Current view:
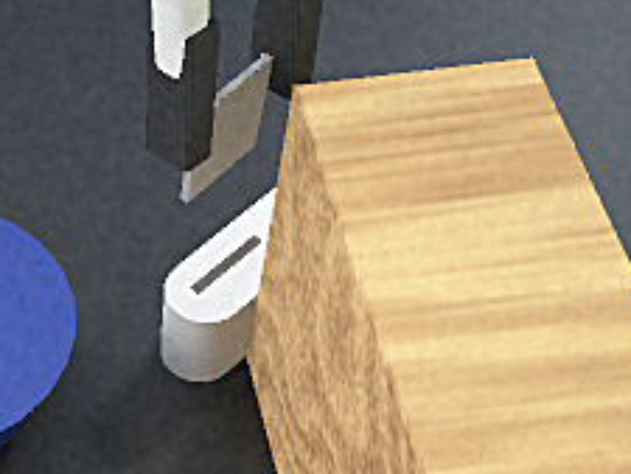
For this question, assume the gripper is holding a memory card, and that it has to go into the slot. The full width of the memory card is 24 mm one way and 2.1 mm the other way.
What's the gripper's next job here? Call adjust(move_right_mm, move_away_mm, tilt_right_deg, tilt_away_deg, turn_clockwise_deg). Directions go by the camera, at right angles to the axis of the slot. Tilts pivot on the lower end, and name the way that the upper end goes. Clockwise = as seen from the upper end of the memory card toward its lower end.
adjust(4.9, -3.9, -2, 7, 0)
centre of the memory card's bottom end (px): (218, 172)
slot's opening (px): (226, 264)
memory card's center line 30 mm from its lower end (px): (231, 91)
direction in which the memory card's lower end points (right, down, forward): [0.00, 0.39, 0.92]
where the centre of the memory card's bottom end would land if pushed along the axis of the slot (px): (209, 250)
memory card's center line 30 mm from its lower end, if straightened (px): (228, 77)
